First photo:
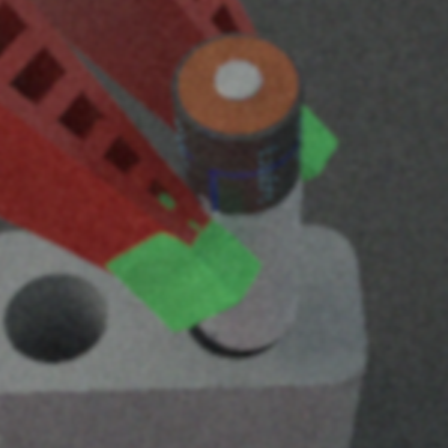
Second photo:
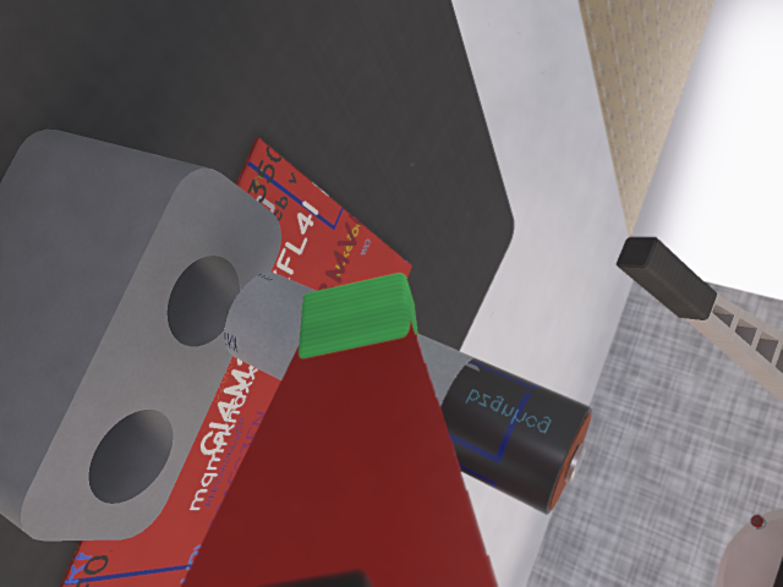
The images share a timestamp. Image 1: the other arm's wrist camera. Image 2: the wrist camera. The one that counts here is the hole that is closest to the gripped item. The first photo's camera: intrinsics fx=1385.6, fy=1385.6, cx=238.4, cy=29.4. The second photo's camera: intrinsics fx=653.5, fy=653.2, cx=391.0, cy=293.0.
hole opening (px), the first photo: [235, 313]
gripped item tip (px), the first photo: [245, 301]
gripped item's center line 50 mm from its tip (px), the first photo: [240, 143]
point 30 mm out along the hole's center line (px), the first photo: [240, 216]
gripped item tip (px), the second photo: [255, 315]
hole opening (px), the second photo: [205, 301]
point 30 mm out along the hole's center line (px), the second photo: [324, 347]
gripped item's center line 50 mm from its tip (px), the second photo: [485, 421]
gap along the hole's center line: 10.0 mm
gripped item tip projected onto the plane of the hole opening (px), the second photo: [219, 301]
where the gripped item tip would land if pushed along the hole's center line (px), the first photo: [243, 331]
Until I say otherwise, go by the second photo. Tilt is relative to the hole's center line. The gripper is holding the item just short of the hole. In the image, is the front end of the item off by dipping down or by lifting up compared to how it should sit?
up
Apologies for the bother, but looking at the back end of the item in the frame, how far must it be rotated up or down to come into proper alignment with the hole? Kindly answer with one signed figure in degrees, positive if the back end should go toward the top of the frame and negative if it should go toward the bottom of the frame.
+3°
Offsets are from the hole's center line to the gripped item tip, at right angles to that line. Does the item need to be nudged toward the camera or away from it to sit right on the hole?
Toward it
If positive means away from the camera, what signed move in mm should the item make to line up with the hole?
-3.8 mm
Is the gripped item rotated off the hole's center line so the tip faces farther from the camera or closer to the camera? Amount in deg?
closer, 5 degrees
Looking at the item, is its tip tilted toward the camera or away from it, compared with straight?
toward
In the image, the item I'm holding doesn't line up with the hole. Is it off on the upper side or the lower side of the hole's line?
upper
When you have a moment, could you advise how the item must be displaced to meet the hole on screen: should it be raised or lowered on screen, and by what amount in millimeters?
Lowered, 1.1 mm
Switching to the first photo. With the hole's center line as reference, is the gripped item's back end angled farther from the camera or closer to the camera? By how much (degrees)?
closer, 5 degrees
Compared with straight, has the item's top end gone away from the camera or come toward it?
Toward
